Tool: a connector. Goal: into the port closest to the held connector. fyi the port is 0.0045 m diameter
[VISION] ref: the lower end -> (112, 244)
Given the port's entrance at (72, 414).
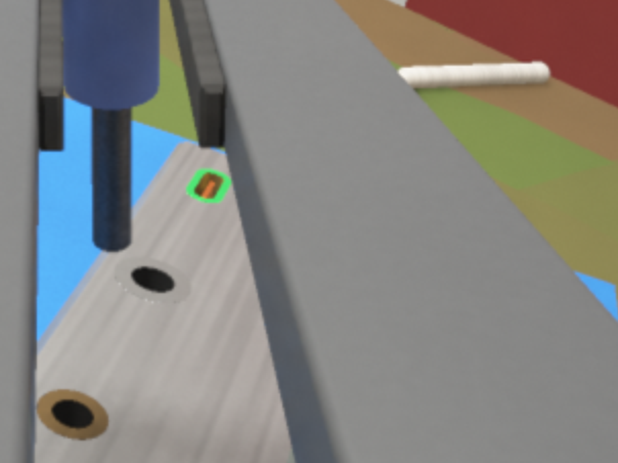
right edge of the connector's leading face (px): (126, 246)
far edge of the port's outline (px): (75, 400)
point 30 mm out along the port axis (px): (132, 156)
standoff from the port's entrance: 20 mm
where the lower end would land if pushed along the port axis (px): (72, 417)
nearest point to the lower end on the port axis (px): (112, 242)

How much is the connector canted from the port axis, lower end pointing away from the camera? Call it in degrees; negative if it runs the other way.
7

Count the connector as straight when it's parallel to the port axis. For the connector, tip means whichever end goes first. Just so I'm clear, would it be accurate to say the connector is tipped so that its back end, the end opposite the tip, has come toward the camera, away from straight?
Yes

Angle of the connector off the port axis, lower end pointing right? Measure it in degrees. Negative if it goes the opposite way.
11
